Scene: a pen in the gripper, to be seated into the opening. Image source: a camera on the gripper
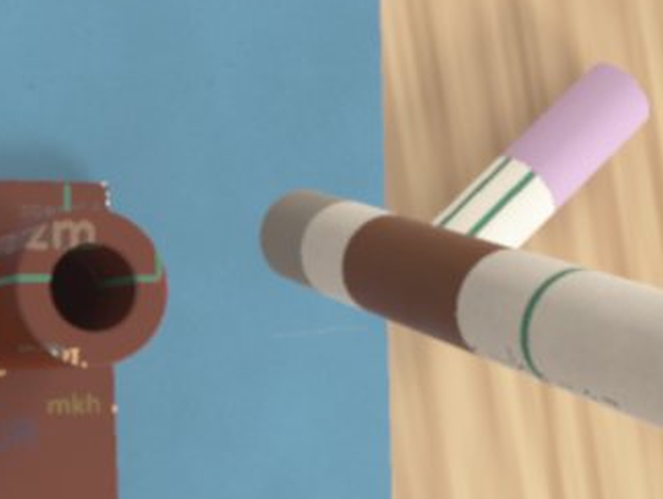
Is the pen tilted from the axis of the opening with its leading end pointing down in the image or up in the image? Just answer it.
up

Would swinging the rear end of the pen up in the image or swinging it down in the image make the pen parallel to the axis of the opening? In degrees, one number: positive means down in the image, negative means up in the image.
-12

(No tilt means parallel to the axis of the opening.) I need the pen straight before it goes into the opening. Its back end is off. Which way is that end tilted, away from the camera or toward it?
Toward the camera.

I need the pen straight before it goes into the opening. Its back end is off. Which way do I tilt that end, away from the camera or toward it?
Away from the camera.

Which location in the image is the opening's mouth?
[94, 287]

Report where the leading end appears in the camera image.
[298, 234]

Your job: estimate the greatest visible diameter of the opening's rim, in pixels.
91 px

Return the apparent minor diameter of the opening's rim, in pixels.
85 px

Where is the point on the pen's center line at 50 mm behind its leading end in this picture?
[539, 316]

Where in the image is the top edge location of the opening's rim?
[84, 242]

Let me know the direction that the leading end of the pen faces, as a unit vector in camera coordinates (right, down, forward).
[-0.43, -0.25, 0.87]

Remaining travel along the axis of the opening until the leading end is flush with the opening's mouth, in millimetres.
68.5 mm

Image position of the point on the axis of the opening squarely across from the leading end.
[298, 251]

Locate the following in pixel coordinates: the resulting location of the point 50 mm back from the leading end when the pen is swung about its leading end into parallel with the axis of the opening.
[555, 184]

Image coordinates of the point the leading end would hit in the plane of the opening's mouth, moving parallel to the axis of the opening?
[94, 274]
